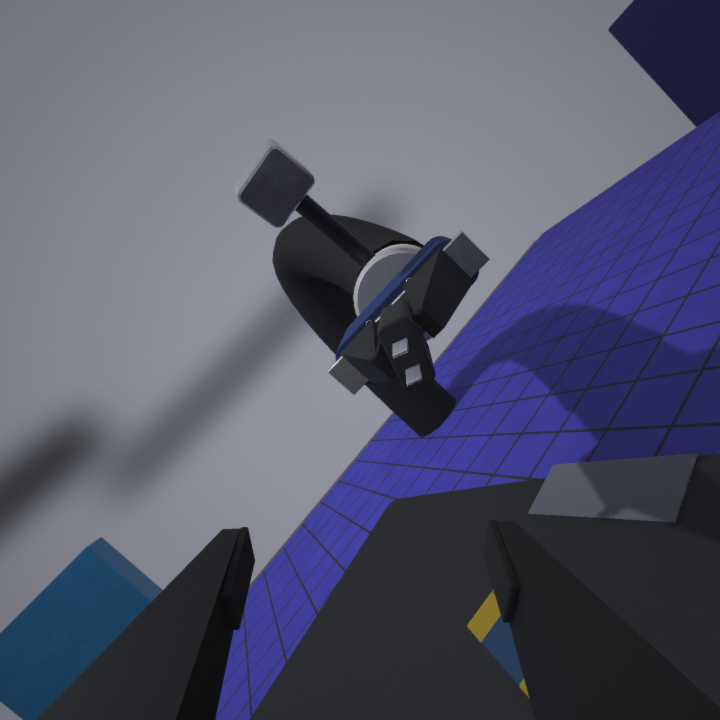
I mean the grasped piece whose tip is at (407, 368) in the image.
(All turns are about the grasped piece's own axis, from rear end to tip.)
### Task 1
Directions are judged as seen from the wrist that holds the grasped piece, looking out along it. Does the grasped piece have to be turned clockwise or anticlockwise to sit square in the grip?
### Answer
Clockwise

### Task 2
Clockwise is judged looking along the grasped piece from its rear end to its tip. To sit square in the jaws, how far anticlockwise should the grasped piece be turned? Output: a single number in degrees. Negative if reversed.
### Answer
-21

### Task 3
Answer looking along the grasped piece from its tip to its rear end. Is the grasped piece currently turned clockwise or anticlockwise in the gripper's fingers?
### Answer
Clockwise

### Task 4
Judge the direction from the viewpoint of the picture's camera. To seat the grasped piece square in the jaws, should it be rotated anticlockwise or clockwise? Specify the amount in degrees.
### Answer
Anticlockwise, 21 degrees
